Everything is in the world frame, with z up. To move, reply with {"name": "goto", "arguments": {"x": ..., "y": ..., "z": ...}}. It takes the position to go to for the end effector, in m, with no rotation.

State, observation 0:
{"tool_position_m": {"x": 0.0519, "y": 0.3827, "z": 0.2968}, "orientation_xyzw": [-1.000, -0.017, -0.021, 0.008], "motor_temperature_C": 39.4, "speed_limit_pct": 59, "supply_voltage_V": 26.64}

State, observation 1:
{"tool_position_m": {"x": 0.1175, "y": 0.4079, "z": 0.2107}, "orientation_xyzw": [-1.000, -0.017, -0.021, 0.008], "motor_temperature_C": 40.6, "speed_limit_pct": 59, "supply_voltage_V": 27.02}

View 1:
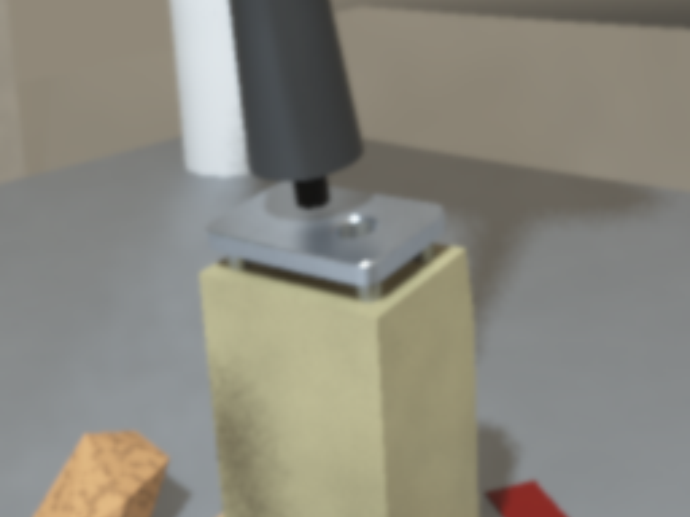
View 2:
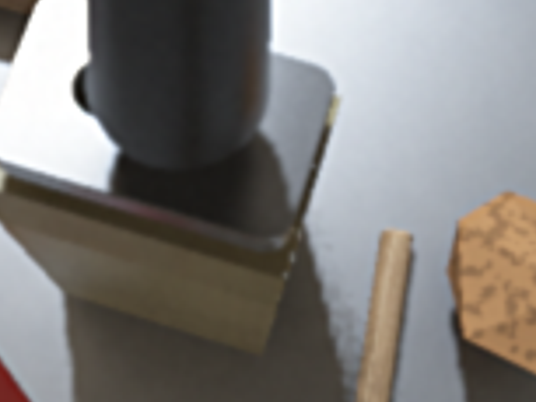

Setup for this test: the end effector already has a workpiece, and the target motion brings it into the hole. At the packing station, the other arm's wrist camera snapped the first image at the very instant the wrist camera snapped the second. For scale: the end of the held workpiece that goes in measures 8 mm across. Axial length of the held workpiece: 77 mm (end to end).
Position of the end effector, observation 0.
{"x": 0.0519, "y": 0.3827, "z": 0.2968}
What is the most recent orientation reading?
[-1.000, -0.017, -0.021, 0.008]
